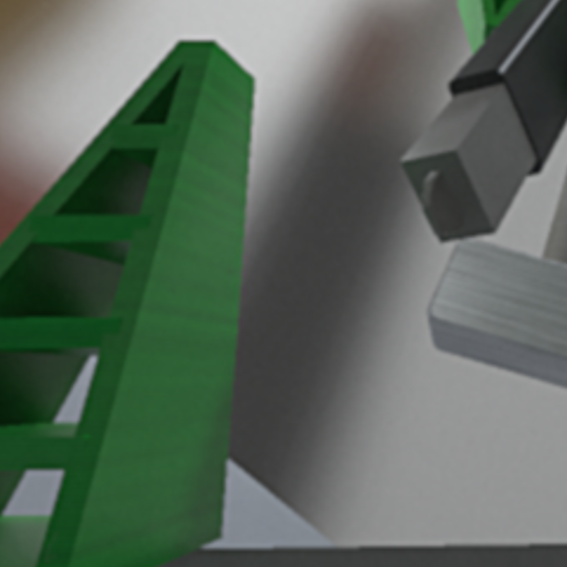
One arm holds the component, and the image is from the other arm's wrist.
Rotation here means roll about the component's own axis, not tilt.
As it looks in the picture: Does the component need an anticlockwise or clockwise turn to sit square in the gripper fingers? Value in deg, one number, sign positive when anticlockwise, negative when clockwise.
-28
